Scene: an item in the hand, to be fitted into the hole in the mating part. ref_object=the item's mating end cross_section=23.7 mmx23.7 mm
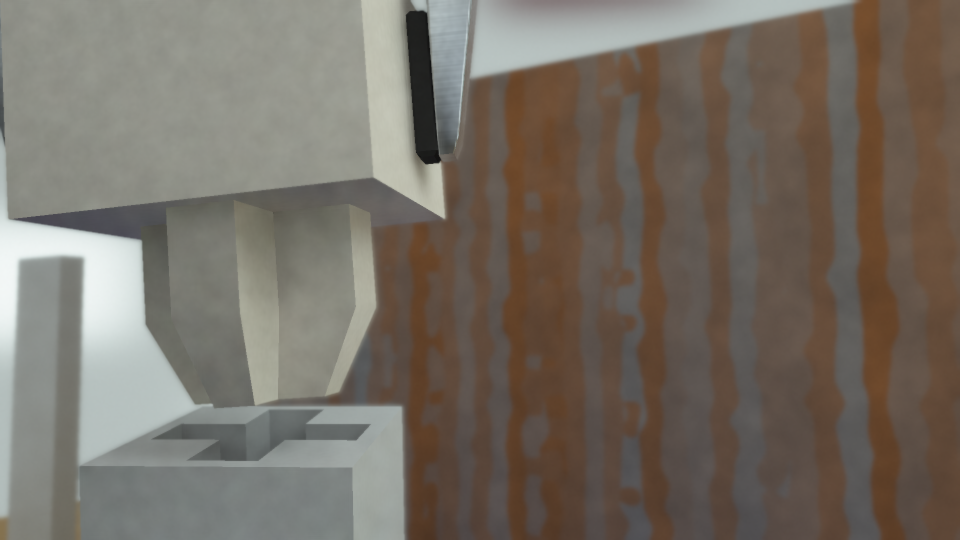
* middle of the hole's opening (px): (264, 431)
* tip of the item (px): (267, 398)
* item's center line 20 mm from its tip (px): (257, 216)
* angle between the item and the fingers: 0°
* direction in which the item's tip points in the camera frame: [0.08, 0.99, -0.07]
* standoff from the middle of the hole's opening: 5.8 mm
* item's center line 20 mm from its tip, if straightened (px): (263, 213)
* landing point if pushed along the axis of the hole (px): (269, 451)
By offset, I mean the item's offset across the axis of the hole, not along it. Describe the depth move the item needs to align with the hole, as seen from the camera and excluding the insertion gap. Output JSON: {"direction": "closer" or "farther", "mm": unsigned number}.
{"direction": "farther", "mm": 9.4}
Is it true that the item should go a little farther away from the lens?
Yes
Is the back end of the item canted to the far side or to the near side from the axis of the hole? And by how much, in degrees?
far side, 7°
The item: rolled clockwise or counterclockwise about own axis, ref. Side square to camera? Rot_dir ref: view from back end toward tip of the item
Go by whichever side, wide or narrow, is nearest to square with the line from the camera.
clockwise
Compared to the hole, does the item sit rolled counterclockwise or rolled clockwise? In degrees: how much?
clockwise, 5°
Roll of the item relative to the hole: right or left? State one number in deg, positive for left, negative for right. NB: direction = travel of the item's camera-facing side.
5
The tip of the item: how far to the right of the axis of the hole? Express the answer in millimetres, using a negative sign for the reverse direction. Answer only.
0.5
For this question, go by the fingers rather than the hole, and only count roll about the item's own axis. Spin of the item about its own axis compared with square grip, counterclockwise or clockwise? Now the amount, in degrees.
clockwise, 5°
